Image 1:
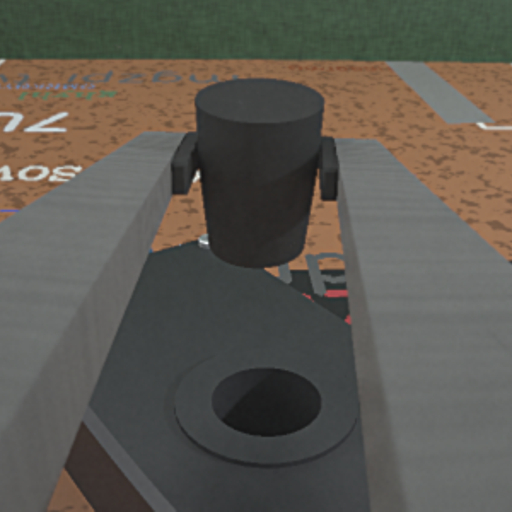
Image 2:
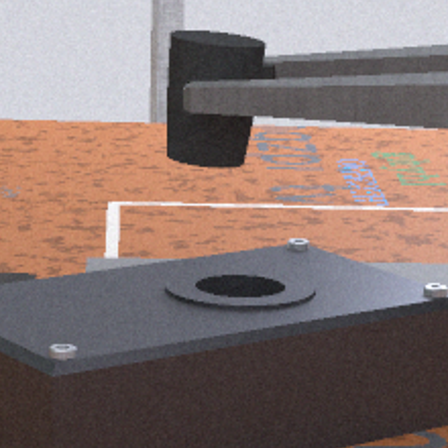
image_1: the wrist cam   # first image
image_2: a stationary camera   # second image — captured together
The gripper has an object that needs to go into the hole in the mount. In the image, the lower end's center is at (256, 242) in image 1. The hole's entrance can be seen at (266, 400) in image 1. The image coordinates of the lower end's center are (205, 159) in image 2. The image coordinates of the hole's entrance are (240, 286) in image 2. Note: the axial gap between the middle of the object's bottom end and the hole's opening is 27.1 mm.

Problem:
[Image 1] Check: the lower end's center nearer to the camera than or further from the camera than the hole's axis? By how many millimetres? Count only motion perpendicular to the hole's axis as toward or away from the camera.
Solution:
further, 7.8 mm

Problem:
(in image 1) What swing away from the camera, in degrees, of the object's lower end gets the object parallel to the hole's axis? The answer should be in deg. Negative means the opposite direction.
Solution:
-4

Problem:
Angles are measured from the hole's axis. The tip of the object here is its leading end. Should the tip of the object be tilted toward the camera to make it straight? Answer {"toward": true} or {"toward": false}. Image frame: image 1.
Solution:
{"toward": true}
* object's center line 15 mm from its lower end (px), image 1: (258, 159)
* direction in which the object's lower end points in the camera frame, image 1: [-0.03, 0.94, 0.35]
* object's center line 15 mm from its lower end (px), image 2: (213, 87)
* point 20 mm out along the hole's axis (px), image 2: (243, 192)
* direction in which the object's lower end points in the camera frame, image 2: [-0.11, 0.95, 0.28]
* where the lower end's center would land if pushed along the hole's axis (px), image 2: (202, 287)
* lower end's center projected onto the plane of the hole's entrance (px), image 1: (254, 372)
